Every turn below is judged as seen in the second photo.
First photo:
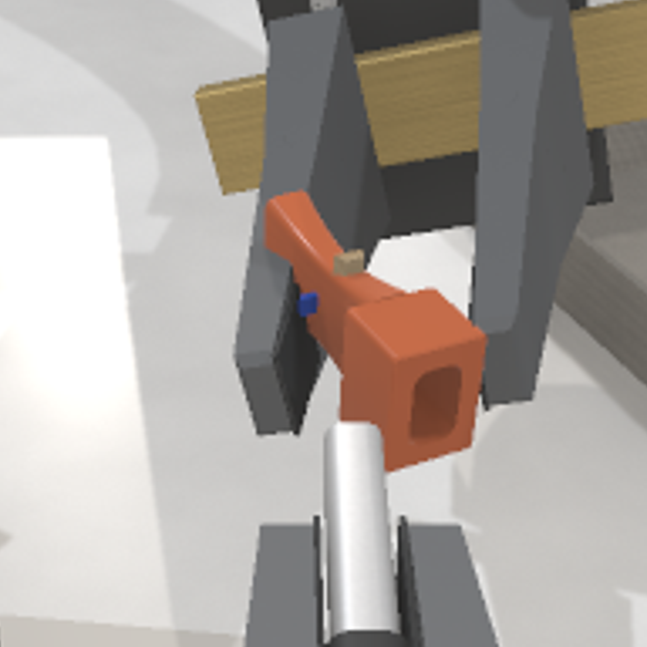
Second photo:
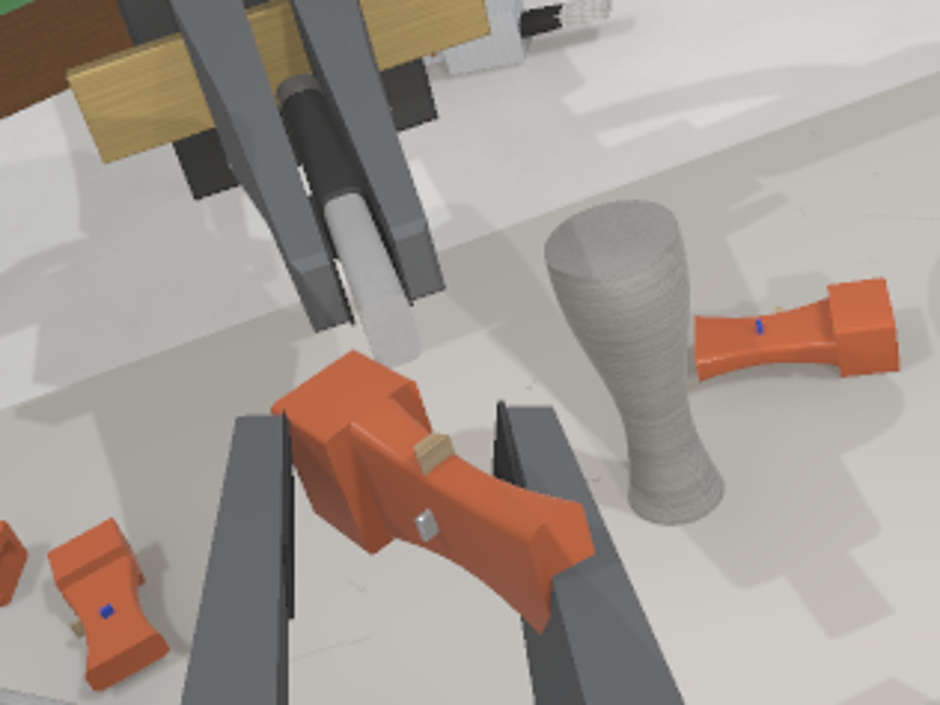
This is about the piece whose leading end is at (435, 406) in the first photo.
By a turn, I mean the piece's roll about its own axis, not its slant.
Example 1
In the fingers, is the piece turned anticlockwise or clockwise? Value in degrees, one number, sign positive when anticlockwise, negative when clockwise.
20
